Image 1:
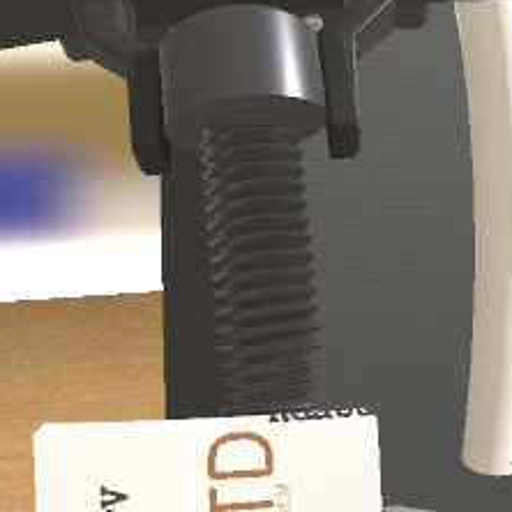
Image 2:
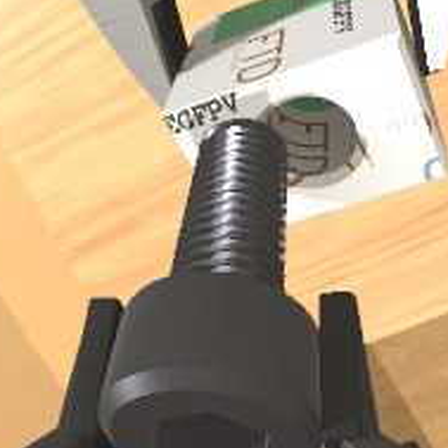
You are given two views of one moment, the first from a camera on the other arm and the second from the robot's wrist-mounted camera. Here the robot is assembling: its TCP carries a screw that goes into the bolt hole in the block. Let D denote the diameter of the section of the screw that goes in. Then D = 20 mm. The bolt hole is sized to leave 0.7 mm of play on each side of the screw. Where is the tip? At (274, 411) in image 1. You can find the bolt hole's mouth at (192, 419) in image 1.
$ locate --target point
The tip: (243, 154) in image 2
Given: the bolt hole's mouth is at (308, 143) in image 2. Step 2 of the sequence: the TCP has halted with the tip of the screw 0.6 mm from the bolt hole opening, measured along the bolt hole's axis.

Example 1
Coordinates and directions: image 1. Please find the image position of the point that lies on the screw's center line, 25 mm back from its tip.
(262, 272)
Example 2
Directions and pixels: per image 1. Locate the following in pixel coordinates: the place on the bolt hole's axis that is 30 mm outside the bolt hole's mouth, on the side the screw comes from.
(185, 254)
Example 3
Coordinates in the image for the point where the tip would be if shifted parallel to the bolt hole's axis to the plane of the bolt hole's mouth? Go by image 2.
(244, 153)
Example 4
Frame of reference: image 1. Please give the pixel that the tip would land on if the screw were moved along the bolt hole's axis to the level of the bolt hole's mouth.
(274, 414)
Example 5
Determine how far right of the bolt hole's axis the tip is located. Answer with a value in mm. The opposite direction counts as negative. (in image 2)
-14
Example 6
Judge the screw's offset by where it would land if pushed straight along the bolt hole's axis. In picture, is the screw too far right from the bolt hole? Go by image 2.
No
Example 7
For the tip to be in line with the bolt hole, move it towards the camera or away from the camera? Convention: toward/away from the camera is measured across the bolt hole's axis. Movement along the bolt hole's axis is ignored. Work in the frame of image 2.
towards
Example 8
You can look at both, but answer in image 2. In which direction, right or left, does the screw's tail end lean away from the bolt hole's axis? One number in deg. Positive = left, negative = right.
-1
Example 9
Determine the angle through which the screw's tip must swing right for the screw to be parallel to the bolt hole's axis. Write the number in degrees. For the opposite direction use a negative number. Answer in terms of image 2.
1
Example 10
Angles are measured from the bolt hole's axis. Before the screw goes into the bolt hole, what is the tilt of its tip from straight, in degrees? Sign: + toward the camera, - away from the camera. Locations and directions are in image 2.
-3°
